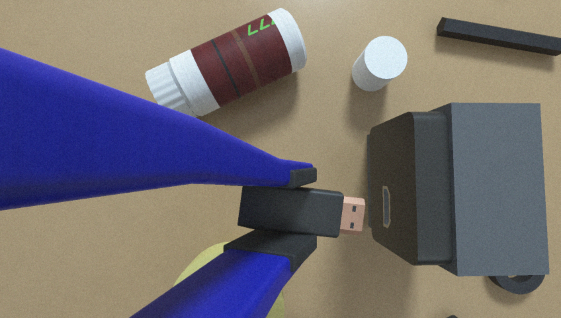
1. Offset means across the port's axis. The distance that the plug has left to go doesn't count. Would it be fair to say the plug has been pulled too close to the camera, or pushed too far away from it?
pulled
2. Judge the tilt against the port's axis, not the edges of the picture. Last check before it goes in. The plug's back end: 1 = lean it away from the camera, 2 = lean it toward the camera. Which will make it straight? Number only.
1
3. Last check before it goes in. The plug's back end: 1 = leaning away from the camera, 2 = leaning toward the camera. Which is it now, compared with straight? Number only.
2
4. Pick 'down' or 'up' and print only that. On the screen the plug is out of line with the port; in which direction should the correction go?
up
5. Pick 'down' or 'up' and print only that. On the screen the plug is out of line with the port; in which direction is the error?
down
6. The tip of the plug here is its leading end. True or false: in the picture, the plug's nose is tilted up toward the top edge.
False
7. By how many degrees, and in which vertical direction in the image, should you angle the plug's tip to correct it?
7° up
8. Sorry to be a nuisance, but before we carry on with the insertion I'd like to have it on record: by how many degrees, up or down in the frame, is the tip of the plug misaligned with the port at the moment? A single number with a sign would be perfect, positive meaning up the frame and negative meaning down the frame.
-7°
